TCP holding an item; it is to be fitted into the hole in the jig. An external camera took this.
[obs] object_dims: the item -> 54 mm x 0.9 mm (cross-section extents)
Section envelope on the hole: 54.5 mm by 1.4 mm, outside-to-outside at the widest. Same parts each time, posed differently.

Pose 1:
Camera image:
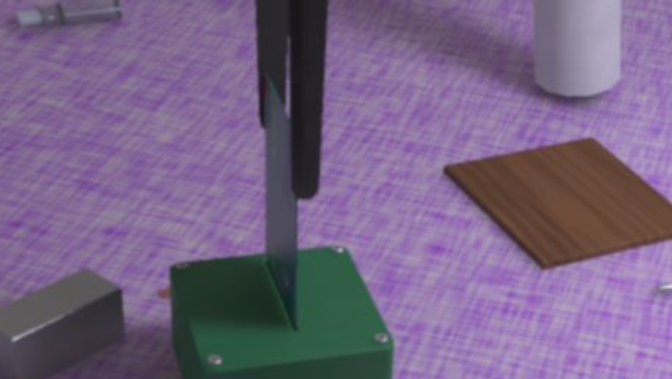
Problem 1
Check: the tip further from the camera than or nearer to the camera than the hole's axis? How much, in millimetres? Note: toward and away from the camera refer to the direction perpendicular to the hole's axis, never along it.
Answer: 0 mm
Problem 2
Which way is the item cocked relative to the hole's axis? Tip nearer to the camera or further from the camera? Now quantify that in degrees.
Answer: 0 deg
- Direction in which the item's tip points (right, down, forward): [-0.10, 0.81, 0.58]
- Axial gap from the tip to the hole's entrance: 3 mm

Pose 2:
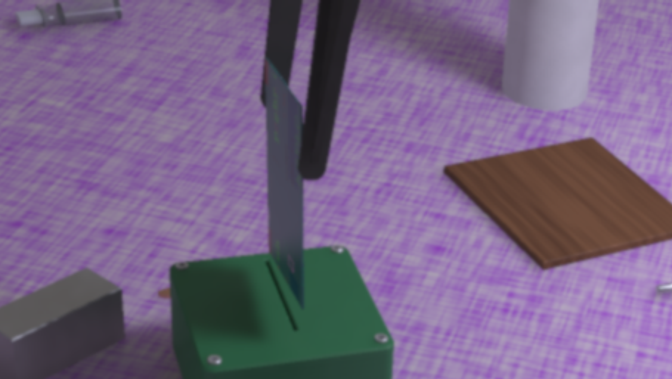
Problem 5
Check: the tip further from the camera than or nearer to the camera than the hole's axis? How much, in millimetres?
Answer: 9 mm nearer
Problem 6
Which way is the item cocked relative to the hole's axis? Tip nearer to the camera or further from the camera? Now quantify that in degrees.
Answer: 6 deg nearer
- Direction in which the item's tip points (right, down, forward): [-0.07, 0.86, 0.50]
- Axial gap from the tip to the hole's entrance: 13 mm
